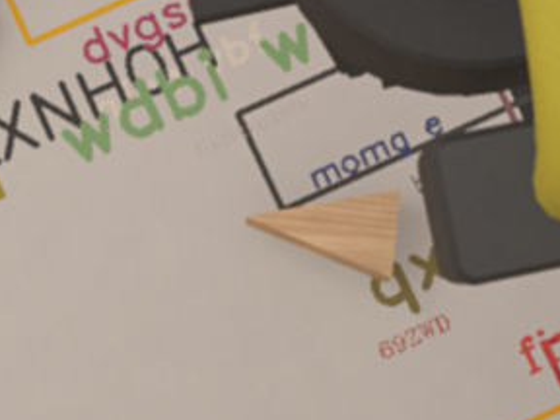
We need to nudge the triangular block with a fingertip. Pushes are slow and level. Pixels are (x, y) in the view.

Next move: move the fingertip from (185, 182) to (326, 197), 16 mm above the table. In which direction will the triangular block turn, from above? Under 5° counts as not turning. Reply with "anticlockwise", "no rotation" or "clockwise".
no rotation
